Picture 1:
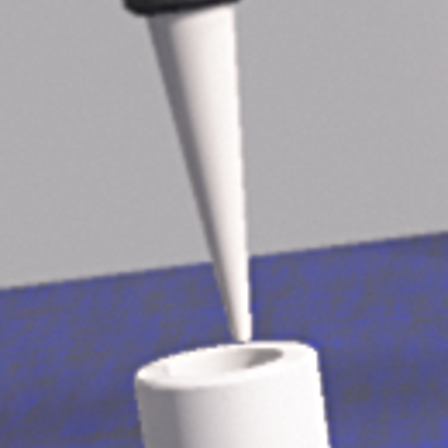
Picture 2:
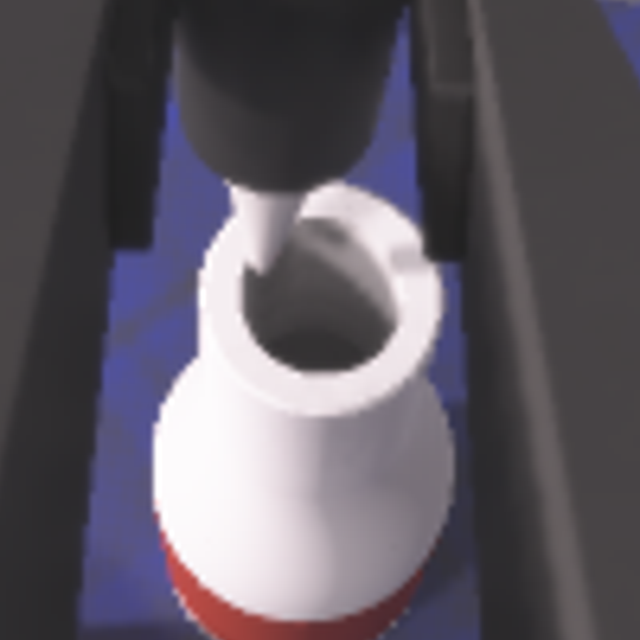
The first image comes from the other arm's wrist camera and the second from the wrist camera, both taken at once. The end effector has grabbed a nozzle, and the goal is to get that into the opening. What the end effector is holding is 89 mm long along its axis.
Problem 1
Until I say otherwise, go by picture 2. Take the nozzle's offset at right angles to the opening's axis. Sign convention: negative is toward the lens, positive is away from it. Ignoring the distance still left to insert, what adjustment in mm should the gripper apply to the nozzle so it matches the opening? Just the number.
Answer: -1
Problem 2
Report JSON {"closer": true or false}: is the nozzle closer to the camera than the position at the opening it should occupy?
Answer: {"closer": false}
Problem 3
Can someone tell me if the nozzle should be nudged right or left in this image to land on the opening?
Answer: It should be nudged right.
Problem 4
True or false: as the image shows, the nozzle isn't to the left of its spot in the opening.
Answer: False
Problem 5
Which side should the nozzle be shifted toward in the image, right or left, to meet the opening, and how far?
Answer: Right, 4 mm
